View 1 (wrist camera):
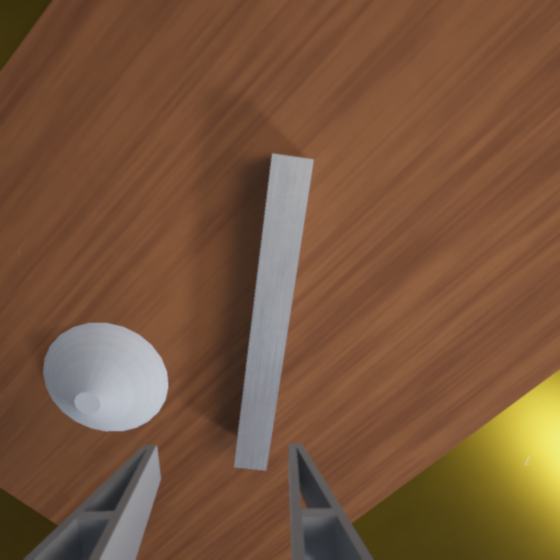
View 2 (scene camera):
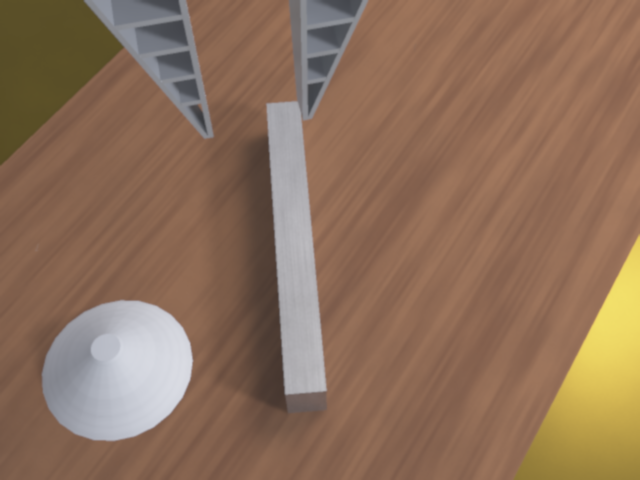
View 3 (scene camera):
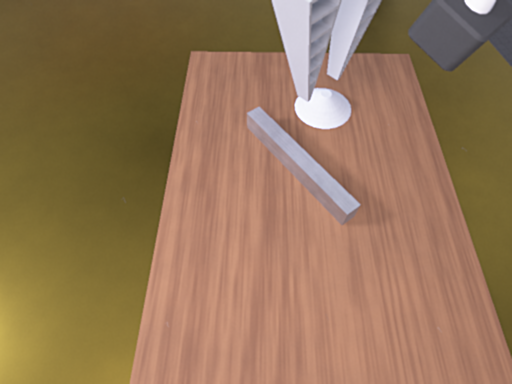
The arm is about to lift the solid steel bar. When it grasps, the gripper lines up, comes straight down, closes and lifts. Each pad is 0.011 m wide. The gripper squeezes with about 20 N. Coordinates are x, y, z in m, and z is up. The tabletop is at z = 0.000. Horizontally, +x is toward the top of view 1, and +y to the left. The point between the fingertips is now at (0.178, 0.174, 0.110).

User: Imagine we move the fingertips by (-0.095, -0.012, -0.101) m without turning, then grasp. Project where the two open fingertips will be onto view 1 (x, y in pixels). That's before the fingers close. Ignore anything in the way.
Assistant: (243, 467) and (303, 467)

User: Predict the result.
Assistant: The fingers miss it, and close on air.

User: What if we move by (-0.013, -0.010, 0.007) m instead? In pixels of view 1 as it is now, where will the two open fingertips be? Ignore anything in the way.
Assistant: (192, 521) and (325, 519)

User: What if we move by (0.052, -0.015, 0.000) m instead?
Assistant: (202, 278) and (353, 276)
